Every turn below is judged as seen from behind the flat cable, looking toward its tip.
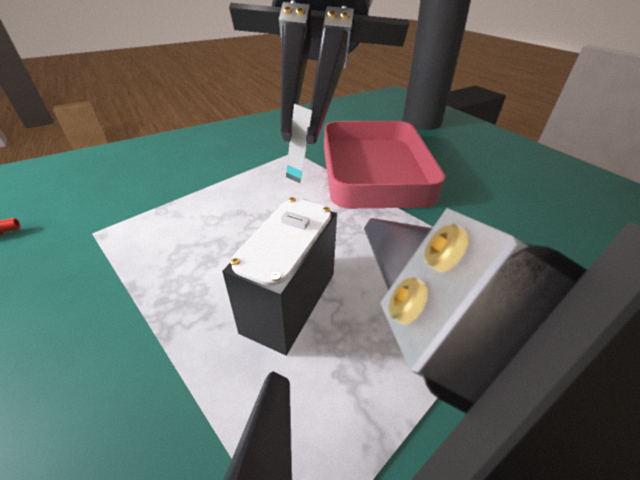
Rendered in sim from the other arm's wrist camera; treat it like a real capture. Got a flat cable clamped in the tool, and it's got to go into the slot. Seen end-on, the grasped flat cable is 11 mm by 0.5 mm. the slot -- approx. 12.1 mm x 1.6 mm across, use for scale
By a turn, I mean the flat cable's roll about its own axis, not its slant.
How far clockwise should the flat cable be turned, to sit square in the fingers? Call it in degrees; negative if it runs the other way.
-20
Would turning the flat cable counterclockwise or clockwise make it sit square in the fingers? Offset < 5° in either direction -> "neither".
Counterclockwise
